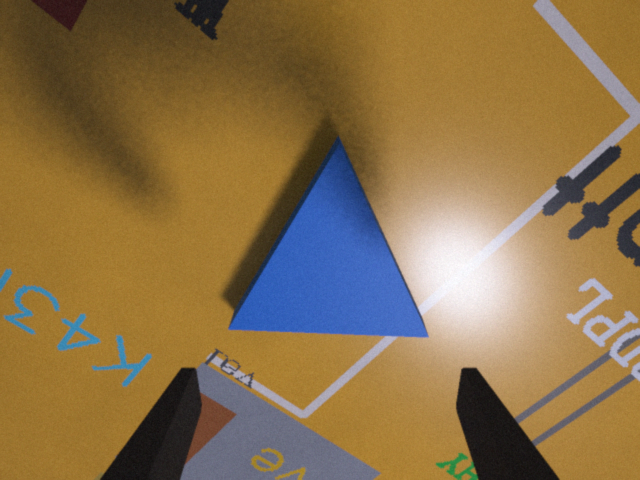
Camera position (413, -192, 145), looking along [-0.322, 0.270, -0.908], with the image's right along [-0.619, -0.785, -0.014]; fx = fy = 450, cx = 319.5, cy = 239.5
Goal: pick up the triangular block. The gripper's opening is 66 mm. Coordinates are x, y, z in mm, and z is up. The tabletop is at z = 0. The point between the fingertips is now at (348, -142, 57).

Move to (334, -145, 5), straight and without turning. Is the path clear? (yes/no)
no
